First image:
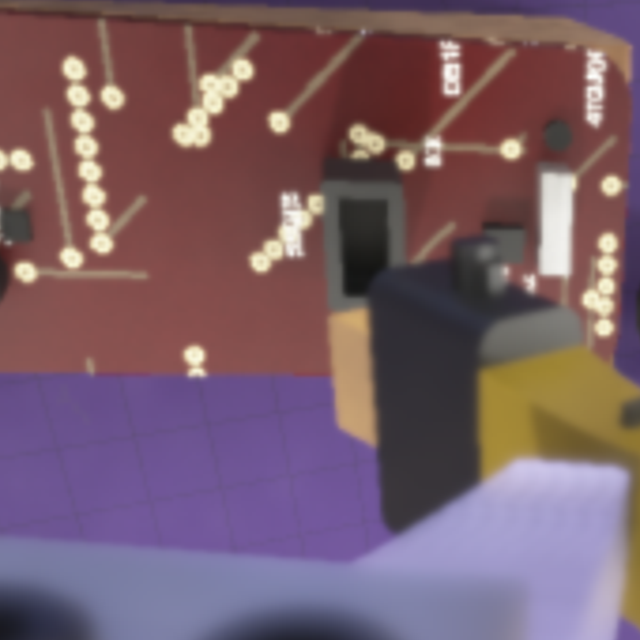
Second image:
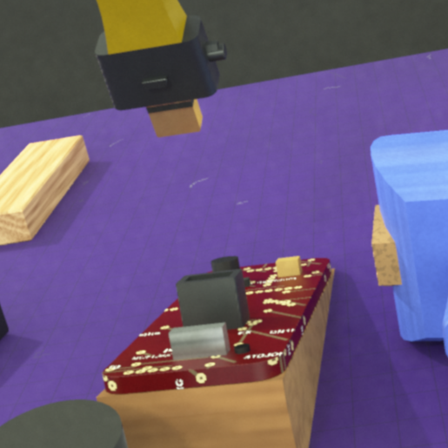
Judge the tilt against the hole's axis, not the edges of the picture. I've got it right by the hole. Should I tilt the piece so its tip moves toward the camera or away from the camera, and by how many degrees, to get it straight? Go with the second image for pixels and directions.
Tip toward the camera, 32°
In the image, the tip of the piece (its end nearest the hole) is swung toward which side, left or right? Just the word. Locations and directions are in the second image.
right
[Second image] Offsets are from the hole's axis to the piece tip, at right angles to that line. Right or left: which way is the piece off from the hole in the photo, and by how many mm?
Left, 0.7 mm
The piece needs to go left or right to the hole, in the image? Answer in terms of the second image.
Right
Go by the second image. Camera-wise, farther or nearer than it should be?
Farther
